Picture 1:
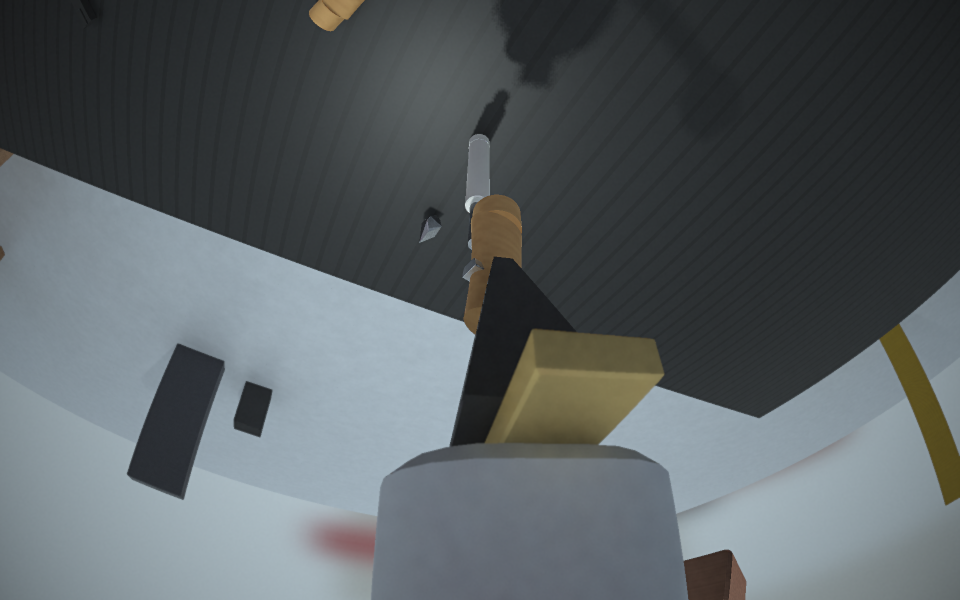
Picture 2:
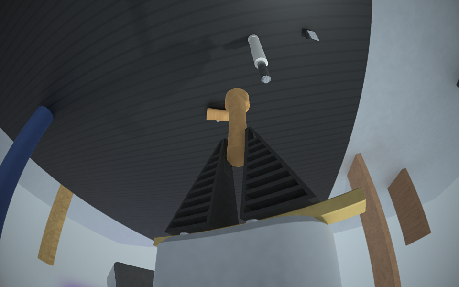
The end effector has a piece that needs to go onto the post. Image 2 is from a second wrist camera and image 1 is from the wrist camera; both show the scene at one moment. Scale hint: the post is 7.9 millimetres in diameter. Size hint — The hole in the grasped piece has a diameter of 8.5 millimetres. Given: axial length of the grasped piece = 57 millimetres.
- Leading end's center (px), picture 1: (496, 214)
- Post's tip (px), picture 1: (476, 246)
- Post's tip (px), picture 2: (266, 80)
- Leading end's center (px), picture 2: (237, 97)
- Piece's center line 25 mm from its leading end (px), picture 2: (237, 119)
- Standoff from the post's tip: 9 mm
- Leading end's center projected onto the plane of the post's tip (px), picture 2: (236, 91)
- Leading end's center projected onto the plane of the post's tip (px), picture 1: (496, 201)

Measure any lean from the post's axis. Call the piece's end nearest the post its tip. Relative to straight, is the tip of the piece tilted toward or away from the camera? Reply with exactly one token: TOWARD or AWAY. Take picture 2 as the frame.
TOWARD

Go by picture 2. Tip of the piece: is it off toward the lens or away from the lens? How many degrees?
Toward the lens, 2.1°

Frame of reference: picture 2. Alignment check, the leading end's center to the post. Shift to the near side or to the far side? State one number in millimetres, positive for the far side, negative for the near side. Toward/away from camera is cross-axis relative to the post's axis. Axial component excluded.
-6

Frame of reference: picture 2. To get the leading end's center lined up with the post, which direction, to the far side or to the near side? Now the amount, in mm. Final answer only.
6 mm to the near side

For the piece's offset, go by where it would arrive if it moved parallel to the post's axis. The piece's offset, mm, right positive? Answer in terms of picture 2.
-25 mm

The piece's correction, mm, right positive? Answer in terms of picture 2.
25 mm

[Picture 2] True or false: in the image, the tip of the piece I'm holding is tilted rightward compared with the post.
True

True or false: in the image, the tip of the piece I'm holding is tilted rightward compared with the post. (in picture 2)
True

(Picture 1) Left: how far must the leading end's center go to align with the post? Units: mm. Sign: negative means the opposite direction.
8
